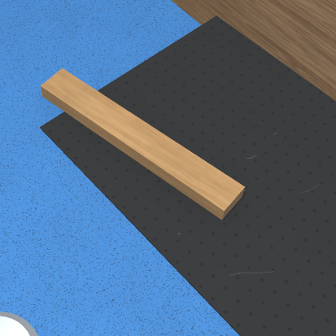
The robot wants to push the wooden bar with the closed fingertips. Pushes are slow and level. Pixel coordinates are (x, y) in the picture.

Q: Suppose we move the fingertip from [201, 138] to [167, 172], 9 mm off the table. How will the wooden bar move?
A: It slides, and turns clockwise by about 20° (seen from above).
